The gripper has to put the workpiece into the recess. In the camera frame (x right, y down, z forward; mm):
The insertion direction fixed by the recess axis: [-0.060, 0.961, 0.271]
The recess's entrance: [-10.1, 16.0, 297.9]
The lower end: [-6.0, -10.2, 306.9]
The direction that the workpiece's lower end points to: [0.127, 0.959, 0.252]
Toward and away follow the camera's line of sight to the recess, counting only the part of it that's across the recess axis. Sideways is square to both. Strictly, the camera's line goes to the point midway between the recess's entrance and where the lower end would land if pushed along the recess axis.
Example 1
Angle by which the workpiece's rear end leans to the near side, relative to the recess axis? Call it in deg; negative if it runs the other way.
-1.1

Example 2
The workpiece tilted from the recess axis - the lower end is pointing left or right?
right

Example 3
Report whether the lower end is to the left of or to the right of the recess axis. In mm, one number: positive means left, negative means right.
-2.9

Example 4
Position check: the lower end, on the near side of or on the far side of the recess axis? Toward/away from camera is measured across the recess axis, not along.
far side
